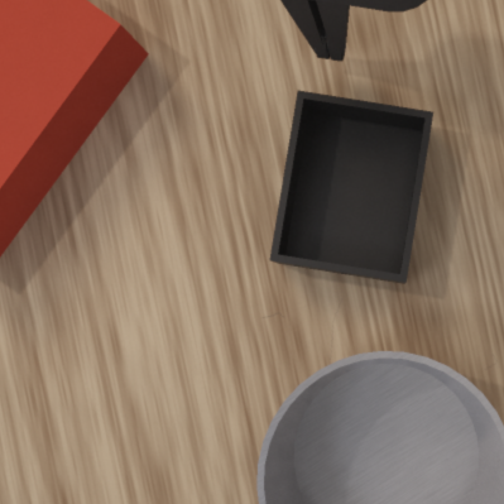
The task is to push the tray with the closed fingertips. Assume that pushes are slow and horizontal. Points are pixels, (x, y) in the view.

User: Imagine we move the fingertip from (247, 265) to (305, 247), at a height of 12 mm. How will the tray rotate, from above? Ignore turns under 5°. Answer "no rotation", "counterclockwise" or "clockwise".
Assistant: counterclockwise
